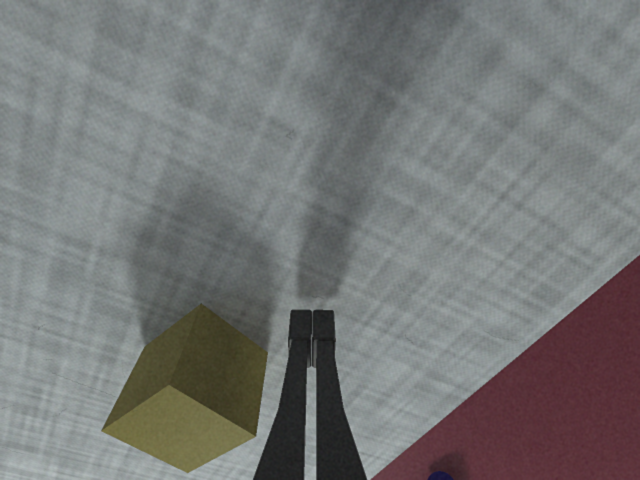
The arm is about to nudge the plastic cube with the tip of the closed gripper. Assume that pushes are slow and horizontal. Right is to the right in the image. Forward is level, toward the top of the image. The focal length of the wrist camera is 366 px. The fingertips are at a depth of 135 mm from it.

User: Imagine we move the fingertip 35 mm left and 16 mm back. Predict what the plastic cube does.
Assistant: It slides along with almost no turn.

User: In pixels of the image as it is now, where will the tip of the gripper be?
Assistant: (224, 353)

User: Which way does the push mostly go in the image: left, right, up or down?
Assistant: left

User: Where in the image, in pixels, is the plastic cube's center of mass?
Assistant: (194, 387)

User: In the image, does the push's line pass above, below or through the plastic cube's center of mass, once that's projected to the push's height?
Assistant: Through it

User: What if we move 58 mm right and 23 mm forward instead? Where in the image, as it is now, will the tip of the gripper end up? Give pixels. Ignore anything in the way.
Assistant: (482, 271)

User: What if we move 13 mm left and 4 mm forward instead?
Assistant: (276, 316)

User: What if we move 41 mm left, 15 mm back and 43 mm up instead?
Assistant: (171, 471)
